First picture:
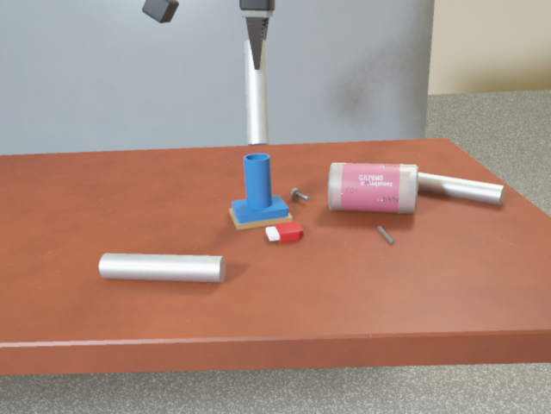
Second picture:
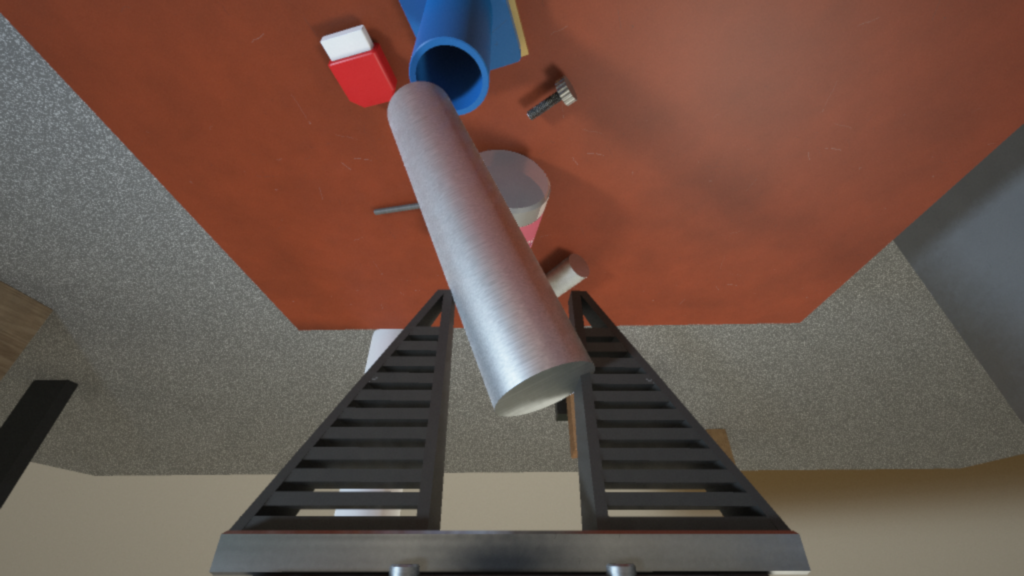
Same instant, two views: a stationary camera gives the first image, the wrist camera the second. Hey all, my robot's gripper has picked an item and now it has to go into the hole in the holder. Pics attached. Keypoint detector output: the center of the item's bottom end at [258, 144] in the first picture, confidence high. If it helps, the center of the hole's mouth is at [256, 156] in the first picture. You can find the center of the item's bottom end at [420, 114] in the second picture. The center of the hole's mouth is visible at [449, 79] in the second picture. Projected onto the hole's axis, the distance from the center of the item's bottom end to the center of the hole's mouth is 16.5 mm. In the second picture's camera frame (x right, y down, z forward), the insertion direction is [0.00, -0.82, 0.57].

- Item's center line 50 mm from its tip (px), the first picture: [256, 97]
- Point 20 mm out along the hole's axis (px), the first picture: [255, 139]
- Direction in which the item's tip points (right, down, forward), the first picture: [0.03, 1.00, 0.01]
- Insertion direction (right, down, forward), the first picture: [0.04, 0.93, 0.37]
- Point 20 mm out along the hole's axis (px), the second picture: [444, 110]
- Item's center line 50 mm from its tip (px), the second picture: [462, 206]
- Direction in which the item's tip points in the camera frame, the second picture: [-0.36, -0.76, 0.53]
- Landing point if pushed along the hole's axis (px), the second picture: [426, 88]
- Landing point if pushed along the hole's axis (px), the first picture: [259, 159]

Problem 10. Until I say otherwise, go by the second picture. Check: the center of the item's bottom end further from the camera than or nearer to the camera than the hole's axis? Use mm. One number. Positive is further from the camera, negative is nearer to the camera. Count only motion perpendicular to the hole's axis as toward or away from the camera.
+6

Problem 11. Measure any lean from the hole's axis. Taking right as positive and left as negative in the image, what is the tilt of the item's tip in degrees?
-19.8°

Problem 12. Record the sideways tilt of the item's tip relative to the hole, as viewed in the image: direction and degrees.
Left, 19.8°

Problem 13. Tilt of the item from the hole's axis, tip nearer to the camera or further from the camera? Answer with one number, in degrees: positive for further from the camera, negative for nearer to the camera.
+7.1

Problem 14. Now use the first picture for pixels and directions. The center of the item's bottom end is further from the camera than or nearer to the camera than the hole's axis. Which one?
Nearer

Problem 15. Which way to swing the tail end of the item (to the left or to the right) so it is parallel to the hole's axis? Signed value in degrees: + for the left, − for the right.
+1.7
